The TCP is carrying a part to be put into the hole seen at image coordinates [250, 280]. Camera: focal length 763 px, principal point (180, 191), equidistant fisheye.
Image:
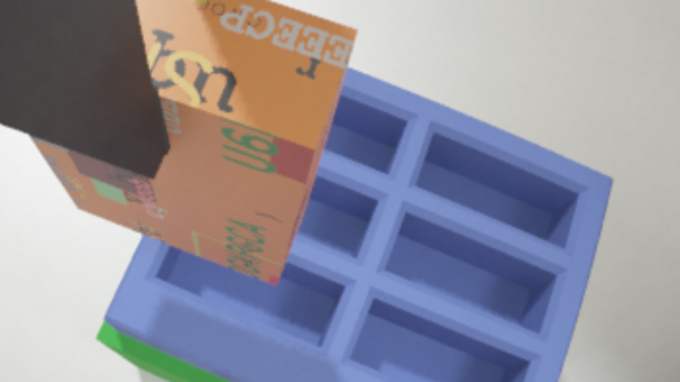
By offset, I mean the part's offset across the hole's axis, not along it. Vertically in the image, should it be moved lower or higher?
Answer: Lower

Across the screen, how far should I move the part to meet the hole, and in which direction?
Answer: 13.3 mm to the right

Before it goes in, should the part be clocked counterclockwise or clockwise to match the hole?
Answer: clockwise
